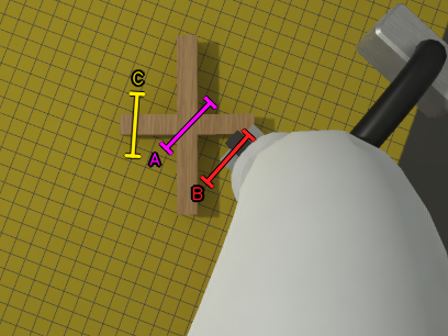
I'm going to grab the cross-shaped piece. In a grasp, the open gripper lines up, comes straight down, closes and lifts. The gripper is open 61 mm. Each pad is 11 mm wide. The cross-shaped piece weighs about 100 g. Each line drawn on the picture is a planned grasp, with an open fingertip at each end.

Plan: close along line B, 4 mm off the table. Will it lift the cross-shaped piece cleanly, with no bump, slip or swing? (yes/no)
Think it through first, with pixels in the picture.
Open fingertips: (207, 181) and (248, 135)
Way in: a finger hits the cross-shaped piece at (246, 129).
Answer: no
